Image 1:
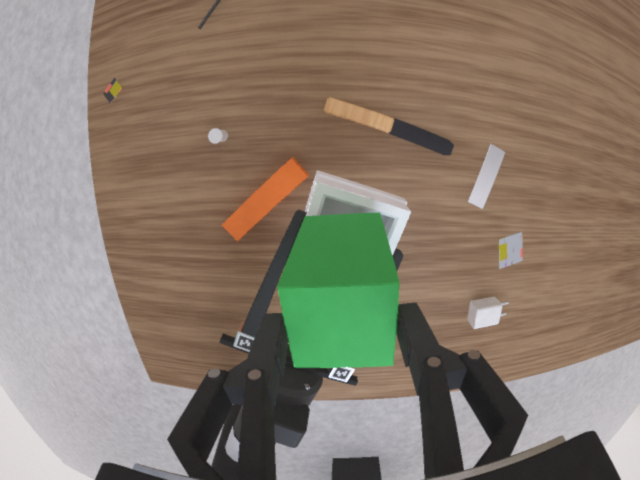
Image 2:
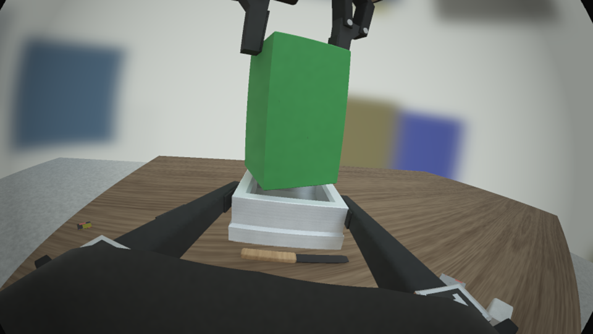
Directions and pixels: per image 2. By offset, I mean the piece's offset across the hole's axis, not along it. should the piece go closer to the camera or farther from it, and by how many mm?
farther from the camera, 3 mm
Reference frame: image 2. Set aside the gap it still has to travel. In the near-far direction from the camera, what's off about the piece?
It's too near the camera.
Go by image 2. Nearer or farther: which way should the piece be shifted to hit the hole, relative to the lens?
Farther
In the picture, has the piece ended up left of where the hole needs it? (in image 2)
Yes
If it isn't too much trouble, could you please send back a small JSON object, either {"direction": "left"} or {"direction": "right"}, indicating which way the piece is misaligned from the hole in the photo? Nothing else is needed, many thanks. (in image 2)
{"direction": "left"}
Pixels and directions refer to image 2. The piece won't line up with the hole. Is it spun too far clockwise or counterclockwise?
It's spun 22° too far counterclockwise.
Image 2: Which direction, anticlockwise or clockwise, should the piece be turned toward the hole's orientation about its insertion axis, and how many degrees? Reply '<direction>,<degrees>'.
clockwise,22
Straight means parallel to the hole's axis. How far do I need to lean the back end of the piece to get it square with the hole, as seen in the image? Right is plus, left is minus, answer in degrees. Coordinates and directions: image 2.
3°
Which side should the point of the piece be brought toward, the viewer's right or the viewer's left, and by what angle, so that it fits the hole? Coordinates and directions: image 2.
The viewer's left, 3°
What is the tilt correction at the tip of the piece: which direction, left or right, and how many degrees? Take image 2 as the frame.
Left, 3°
